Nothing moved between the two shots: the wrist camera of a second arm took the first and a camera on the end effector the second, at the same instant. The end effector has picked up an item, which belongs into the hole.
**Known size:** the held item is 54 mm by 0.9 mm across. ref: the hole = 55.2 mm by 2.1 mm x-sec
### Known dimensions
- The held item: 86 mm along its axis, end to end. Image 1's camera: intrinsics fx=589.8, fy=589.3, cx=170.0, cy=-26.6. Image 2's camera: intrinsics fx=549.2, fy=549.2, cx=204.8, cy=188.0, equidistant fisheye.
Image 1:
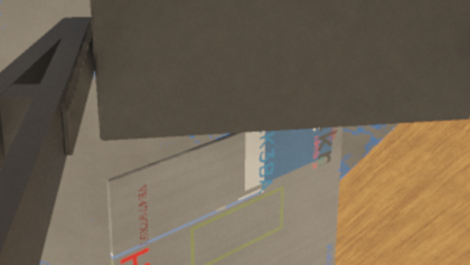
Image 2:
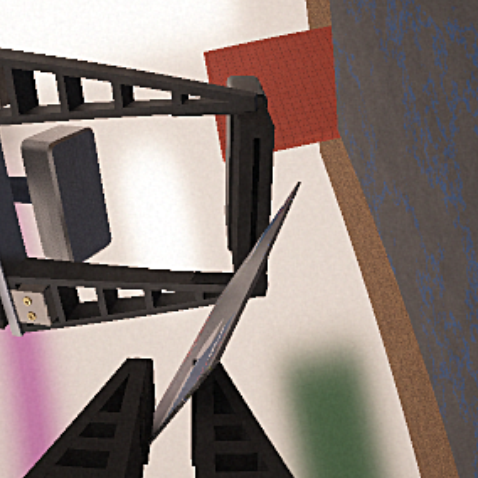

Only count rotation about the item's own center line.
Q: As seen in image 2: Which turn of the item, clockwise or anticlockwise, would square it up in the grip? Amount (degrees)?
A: anticlockwise, 27.8 deg
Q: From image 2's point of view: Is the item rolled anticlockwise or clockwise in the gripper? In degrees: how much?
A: clockwise, 27.8 deg
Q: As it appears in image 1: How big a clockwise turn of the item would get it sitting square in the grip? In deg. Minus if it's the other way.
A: 27.8
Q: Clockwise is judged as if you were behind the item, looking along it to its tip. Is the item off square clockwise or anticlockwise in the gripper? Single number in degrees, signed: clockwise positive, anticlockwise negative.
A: 27.8
